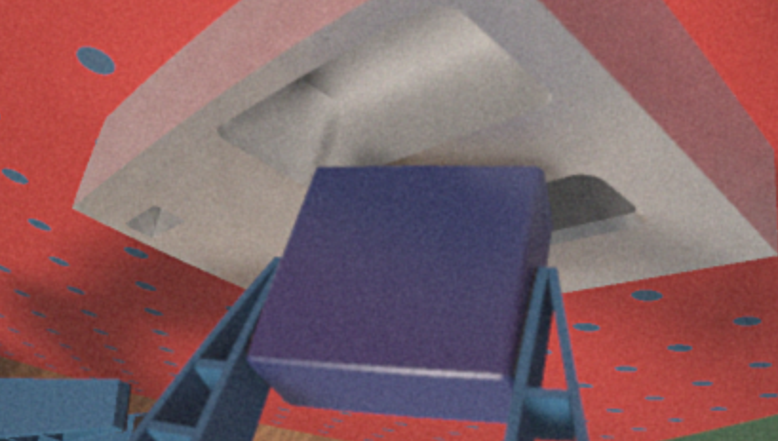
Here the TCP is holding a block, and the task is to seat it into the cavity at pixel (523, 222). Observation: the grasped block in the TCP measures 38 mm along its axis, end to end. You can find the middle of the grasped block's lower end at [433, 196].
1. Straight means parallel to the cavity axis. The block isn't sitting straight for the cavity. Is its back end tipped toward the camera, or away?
Toward

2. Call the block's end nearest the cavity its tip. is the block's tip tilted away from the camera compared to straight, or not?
yes

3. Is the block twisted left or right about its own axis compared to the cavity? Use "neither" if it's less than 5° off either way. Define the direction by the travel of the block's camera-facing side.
Right

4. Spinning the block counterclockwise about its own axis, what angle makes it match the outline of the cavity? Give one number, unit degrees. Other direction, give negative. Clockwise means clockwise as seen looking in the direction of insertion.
29

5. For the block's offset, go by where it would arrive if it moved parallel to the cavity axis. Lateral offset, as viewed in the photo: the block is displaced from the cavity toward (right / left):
Left

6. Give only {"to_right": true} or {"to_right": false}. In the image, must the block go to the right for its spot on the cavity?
{"to_right": true}

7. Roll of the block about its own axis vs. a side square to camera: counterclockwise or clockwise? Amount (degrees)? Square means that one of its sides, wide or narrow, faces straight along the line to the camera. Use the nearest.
Counterclockwise, 23°

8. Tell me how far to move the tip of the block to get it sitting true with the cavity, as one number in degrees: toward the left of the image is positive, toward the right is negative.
3°

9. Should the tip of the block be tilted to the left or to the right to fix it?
The tip should be tilted to the left.

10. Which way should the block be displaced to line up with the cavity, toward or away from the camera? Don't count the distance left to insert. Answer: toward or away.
away

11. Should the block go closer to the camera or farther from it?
Farther

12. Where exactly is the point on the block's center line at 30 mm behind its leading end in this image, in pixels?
[394, 348]

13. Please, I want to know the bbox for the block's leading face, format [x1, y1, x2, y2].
[316, 166, 551, 226]

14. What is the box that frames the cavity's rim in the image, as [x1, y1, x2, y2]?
[416, 177, 640, 257]

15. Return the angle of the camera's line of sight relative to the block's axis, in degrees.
52°

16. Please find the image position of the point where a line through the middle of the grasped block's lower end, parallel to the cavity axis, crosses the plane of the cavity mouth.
[437, 174]

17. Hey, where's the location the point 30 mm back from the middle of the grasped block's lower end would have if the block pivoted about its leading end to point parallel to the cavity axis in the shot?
[406, 363]

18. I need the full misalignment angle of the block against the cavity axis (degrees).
12°
